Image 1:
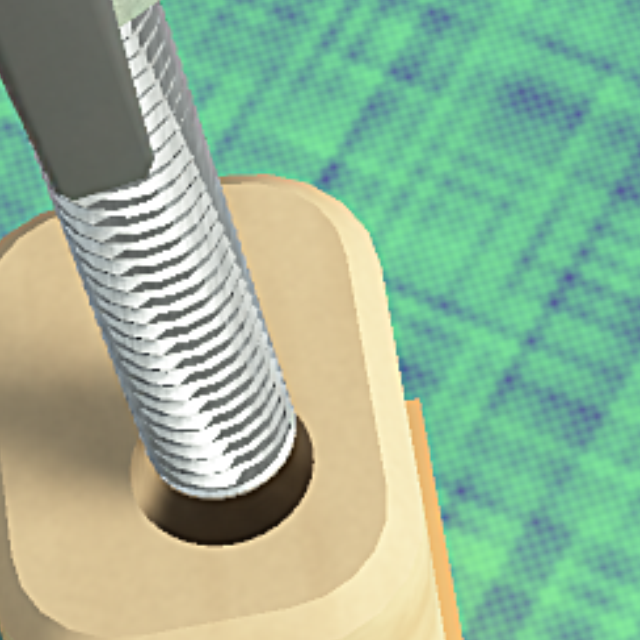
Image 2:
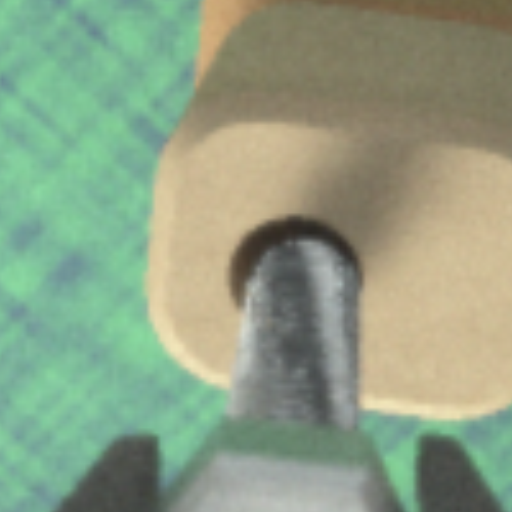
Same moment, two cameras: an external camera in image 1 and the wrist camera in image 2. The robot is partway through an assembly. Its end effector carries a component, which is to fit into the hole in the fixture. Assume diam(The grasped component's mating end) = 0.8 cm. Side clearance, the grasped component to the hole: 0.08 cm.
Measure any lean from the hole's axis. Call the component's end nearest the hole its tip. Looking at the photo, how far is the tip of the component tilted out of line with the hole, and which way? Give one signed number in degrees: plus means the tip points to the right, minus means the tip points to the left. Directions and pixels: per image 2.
-2.6°
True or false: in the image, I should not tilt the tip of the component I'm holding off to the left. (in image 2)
True
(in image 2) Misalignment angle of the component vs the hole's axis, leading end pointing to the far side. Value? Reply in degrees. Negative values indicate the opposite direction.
4.2
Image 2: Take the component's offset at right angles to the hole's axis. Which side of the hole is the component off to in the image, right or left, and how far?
Right, 1 mm
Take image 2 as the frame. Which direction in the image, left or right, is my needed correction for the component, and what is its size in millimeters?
Left, 1 mm
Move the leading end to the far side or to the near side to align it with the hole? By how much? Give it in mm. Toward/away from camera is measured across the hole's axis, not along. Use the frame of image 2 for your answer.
0 mm
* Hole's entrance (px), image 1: (222, 465)
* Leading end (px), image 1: (223, 438)
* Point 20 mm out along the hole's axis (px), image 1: (173, 257)
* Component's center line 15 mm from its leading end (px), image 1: (165, 274)
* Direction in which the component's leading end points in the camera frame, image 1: [0.08, 0.60, 0.80]
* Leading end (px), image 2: (304, 292)
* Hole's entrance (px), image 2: (295, 280)
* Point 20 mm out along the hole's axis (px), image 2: (265, 394)
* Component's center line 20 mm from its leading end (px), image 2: (295, 391)
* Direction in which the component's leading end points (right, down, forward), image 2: [0.00, -0.28, 0.96]
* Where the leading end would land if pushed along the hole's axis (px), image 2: (306, 285)
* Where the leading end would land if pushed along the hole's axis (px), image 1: (225, 451)
